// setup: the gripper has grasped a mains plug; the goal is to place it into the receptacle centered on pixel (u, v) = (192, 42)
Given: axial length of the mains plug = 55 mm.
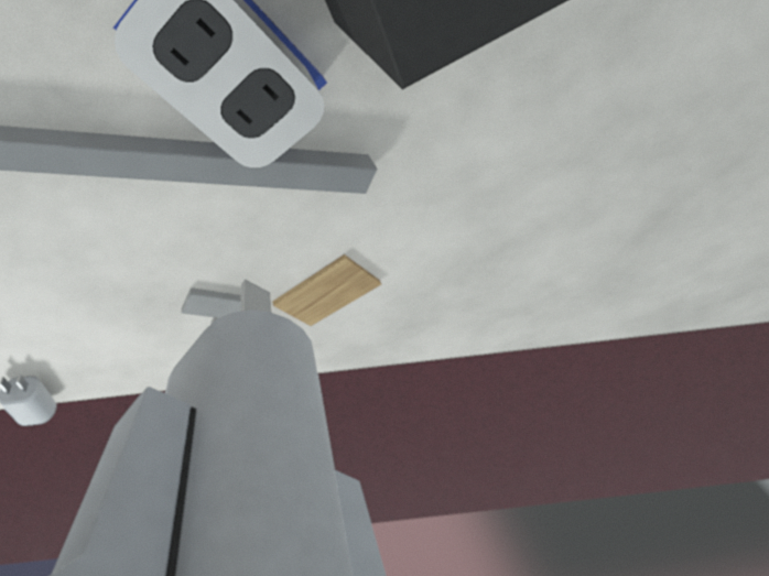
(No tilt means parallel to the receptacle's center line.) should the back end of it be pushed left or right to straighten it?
right
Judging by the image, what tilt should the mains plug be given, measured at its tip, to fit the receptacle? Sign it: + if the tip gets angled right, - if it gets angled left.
-4°
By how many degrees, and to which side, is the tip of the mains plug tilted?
4° to the right
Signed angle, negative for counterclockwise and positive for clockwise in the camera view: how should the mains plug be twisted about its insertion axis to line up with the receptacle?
13°
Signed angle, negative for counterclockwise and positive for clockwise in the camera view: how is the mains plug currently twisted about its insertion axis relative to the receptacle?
-13°
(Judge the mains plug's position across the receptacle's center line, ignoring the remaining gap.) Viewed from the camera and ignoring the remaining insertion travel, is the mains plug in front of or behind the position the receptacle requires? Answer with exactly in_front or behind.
behind
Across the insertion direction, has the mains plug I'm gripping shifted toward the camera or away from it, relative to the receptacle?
It has shifted away from the camera.
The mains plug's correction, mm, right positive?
-16 mm
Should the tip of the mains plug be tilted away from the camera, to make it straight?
No
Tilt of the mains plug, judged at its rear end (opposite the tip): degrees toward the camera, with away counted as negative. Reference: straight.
7°
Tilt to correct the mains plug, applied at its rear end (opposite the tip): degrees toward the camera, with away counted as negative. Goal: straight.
-7°
